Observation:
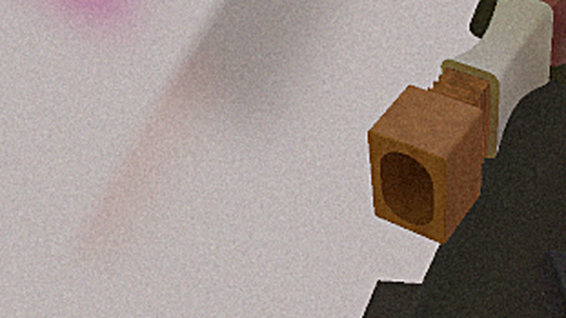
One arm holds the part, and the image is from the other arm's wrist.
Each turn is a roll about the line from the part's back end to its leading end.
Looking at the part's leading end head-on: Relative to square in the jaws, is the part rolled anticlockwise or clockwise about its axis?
Anticlockwise
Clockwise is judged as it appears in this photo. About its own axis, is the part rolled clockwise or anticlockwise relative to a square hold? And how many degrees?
14° anticlockwise
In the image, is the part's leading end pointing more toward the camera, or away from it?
Toward
